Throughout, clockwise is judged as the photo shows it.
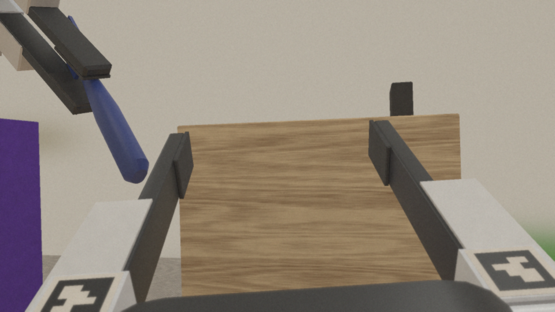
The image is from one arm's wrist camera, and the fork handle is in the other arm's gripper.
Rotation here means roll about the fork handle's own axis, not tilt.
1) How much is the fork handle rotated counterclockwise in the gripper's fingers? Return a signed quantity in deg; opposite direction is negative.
-11.0
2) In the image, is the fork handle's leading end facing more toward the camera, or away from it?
Toward
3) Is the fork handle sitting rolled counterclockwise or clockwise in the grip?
Clockwise
